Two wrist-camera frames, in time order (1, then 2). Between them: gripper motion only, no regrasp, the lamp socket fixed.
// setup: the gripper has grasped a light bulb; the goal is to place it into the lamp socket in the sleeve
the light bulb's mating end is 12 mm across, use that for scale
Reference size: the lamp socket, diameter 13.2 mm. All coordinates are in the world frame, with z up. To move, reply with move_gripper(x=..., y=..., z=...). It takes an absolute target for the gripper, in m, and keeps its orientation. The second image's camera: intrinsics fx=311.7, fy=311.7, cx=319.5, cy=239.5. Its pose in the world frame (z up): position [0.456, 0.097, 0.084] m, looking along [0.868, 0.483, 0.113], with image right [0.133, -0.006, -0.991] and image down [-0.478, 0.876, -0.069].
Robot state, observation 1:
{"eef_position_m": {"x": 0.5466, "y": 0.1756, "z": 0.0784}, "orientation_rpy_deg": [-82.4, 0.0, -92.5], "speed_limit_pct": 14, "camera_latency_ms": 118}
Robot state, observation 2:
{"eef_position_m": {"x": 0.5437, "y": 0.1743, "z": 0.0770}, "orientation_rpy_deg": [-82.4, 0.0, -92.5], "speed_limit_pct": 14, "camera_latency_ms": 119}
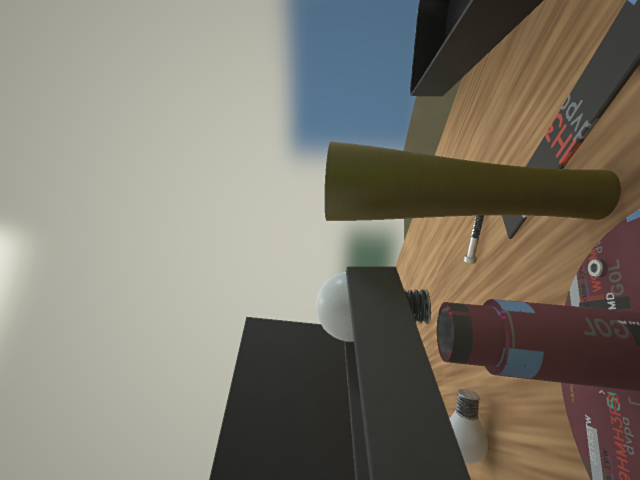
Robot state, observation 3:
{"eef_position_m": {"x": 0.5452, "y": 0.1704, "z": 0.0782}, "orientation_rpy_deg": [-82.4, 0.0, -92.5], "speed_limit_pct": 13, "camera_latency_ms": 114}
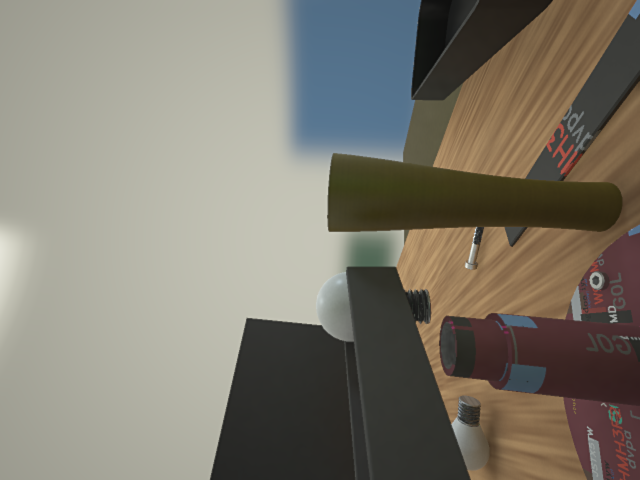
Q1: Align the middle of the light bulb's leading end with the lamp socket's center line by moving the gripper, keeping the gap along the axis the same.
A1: move_gripper(x=0.5294, y=0.1711, z=0.0782)

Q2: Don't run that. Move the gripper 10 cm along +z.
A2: move_gripper(x=0.5452, y=0.1704, z=0.1782)

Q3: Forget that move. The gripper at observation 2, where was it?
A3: {"x": 0.5437, "y": 0.1743, "z": 0.0770}

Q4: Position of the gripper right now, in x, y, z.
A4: {"x": 0.5452, "y": 0.1704, "z": 0.0782}
